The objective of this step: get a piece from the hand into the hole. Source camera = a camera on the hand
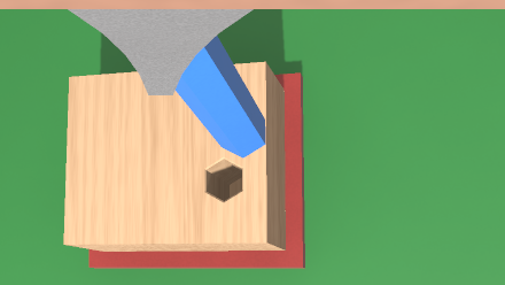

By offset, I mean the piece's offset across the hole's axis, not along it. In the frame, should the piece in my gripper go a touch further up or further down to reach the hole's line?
down

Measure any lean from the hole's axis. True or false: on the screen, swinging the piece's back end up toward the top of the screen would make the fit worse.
True

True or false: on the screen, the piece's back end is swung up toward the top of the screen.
True

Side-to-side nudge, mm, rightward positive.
-16.5 mm

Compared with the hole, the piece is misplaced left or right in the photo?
Right

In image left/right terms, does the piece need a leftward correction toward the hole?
Yes
